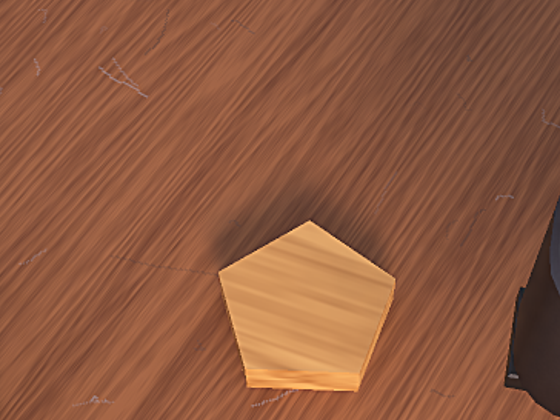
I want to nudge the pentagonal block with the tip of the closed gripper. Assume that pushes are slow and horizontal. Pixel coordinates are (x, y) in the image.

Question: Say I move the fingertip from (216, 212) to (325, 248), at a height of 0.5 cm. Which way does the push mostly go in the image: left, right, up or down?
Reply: right

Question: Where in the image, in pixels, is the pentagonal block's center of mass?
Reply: (305, 311)

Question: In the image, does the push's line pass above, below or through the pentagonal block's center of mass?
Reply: Above it

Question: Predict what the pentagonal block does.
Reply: It slides, and turns clockwise by about 35° (seen from above).
